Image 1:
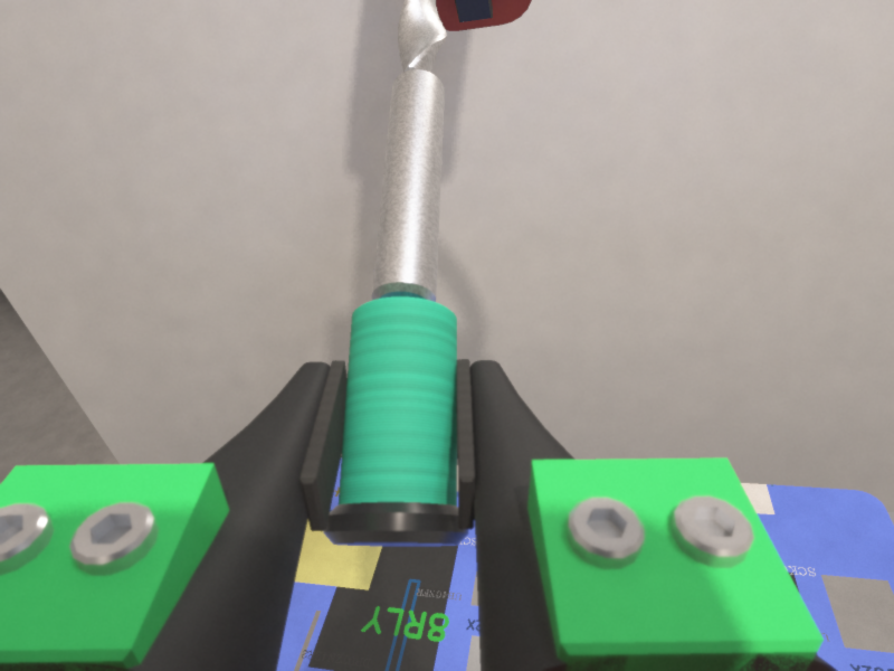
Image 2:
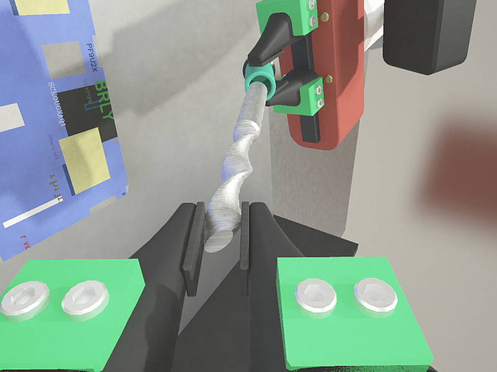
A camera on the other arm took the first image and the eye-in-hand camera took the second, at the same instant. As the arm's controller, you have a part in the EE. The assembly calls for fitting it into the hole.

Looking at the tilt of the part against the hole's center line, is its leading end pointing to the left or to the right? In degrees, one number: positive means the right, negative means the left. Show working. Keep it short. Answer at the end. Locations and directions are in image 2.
Leading end at [257, 90]
50 mm back along its center line: [244, 139]
If it were straight, that would be at [259, 139]
The difference has a component of 15.1 px to the left
At about 2.88 px/mm, that's 15.1 / 2.88 = 5.2 mm
Its tail end leans asin(5.2 / 50) = 6° that way, so its leading end points to the right
Answer: +6

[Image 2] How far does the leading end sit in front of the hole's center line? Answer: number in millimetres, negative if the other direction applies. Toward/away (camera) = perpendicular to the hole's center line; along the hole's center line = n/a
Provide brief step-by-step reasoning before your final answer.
Image 2: leading end at [257, 90], hole at [260, 87]
Image 1: leading end at [403, 304], hole at [404, 317]
Let g be the gap along the axis, d the offset away from image 2's camera, and s the offset to the right in image 2
s ≈ -1.4 mm
In image 2 it looks 1.4 mm out along the axis: 0.32 g + 0.95 d + 0.01 s = 1.4
In image 1 it looks 1.9 mm out along the axis: 0.92 g - 0.08 d + 0.37 s = 1.9
Solving: g = 2.7 mm, d = 0.6 mm
Answer: -0.6
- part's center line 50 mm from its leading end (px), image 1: [420, 68]
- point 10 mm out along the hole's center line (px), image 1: [407, 255]
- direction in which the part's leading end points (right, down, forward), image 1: [-0.02, 0.89, -0.45]
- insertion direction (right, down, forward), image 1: [0.00, 0.93, -0.36]
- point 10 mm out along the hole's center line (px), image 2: [260, 94]
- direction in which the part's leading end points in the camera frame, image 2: [0.09, -0.57, 0.81]
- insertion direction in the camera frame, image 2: [-0.01, -0.57, 0.82]
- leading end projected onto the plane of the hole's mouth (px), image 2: [257, 89]
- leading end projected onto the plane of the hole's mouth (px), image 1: [402, 321]
